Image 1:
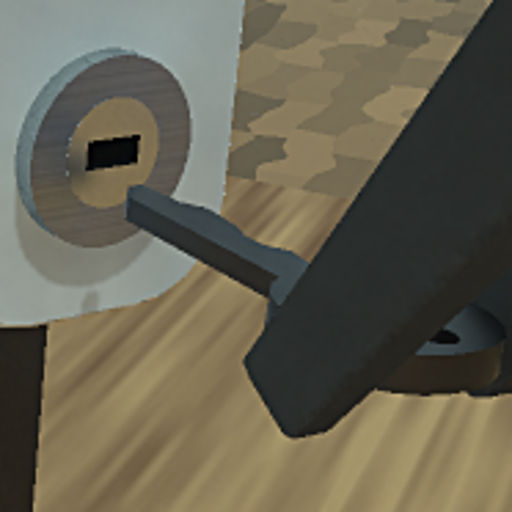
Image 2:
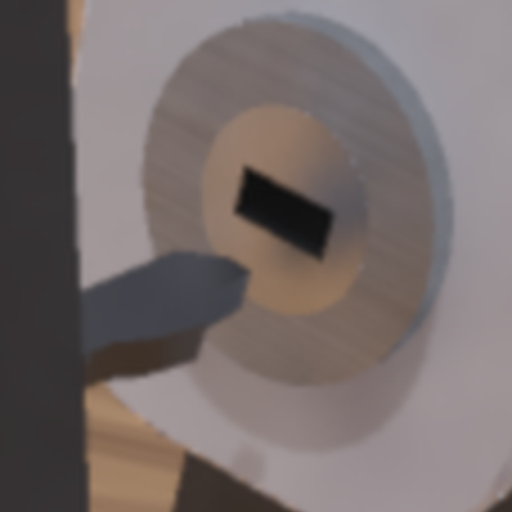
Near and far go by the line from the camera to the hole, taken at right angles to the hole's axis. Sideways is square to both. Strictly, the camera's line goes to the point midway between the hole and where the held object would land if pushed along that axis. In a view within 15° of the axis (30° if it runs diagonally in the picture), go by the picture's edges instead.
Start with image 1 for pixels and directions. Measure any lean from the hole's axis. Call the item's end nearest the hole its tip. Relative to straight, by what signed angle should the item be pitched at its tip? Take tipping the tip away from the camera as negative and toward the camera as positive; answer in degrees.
+2°

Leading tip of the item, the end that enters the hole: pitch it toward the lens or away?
Toward the lens

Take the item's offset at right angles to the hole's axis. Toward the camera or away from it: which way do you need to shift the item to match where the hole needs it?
Toward

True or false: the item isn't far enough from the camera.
False

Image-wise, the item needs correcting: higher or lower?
Higher

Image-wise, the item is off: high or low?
Low
